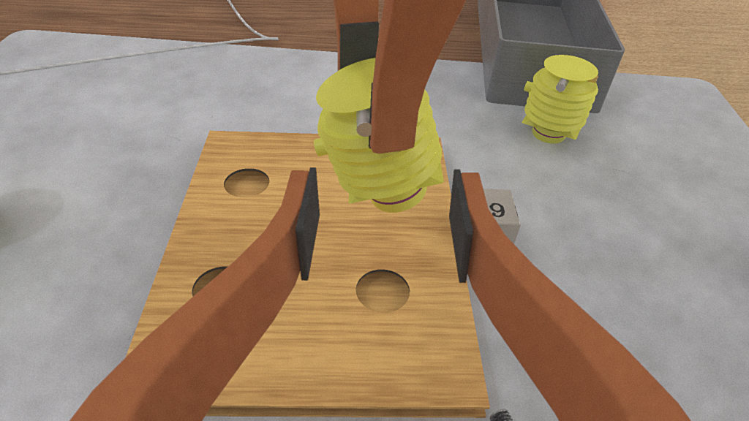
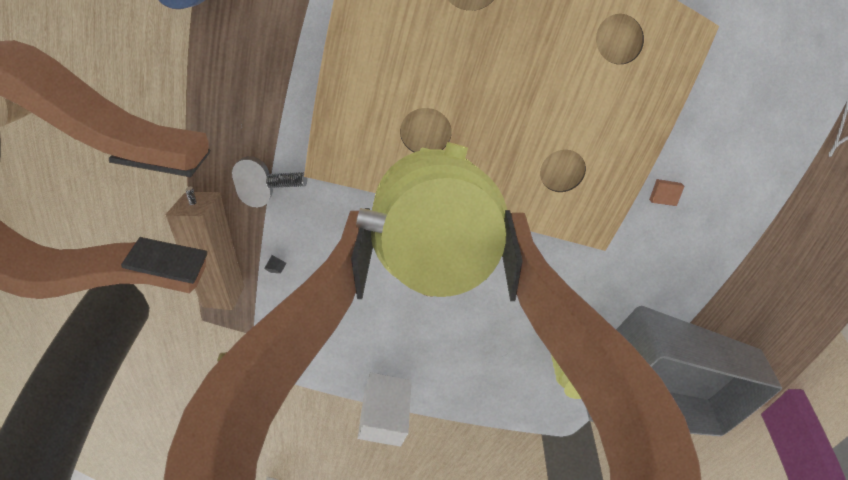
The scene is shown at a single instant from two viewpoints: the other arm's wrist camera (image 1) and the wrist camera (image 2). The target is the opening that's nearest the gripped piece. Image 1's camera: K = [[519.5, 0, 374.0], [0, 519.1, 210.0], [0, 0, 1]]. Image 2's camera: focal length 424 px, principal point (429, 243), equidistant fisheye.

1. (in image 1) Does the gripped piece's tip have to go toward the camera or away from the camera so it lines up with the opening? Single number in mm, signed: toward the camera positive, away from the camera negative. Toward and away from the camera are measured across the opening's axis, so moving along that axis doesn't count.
5.4
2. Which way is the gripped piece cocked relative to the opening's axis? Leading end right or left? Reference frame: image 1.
right
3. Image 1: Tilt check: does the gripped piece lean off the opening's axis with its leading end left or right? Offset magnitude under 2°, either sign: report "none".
right
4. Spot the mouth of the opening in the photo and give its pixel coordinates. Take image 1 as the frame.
(382, 290)
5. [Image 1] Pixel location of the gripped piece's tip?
(399, 193)
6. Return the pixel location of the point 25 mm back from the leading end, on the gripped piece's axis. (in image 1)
(385, 152)
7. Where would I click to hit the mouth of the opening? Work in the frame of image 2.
(425, 132)
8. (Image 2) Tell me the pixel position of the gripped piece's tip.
(429, 198)
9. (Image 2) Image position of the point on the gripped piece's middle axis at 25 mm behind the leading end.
(434, 211)
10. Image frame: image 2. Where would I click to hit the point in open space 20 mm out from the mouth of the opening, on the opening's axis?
(424, 145)
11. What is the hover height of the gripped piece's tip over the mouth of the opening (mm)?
68.9
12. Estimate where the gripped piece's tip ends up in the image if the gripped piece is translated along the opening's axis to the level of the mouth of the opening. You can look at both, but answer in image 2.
(432, 140)
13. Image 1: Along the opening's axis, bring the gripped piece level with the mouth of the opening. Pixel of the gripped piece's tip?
(389, 283)
